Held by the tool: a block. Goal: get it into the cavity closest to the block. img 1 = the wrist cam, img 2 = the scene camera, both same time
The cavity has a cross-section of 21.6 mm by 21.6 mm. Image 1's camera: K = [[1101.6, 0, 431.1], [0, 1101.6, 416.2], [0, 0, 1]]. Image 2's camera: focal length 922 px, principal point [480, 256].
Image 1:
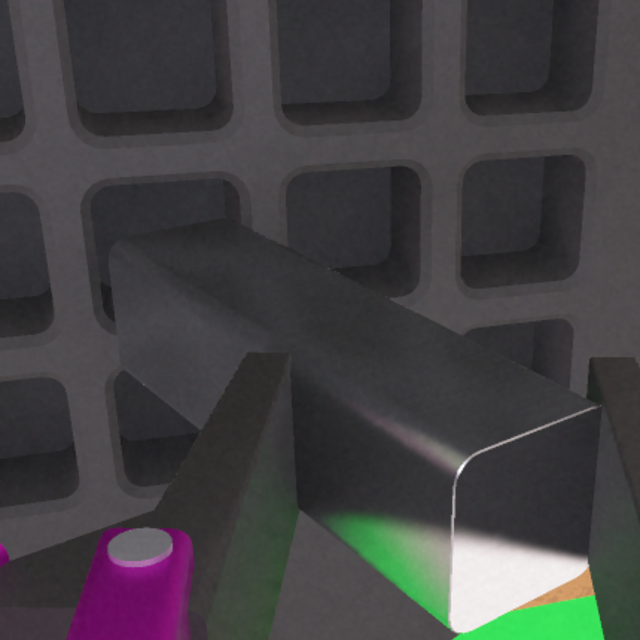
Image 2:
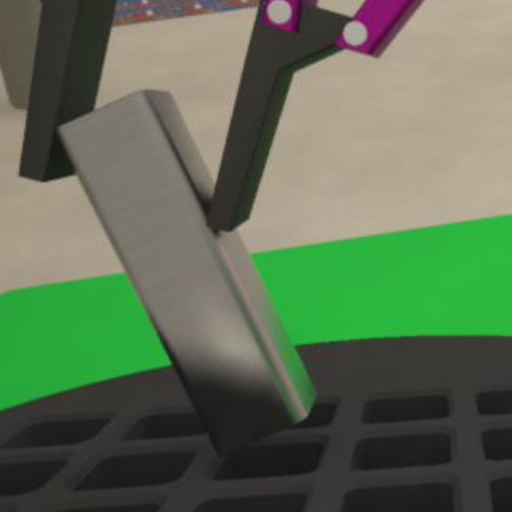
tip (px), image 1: [181, 295]
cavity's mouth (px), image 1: [172, 255]
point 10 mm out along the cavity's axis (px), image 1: [180, 277]
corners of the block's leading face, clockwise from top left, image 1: [105, 240], [239, 214], [247, 344], [121, 378]
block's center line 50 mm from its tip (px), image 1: [384, 425]
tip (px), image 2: [269, 424]
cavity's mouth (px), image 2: [269, 455]
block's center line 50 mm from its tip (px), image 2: [167, 218]
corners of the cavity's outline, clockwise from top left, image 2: [230, 441], [325, 434], [313, 471], [207, 478]
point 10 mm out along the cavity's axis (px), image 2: [265, 411]
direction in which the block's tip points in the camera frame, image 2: [0.40, 0.90, 0.14]
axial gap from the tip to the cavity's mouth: 5.7 mm
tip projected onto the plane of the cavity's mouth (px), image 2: [272, 448]
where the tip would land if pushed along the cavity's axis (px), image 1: [176, 283]
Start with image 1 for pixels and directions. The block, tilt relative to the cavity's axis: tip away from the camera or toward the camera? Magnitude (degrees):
toward, 6°
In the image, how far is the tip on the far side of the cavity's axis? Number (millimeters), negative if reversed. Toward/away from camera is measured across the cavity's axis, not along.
4.3
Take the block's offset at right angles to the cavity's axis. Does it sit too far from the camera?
Yes.
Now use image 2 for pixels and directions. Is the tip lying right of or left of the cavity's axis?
right
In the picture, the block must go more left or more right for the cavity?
More left
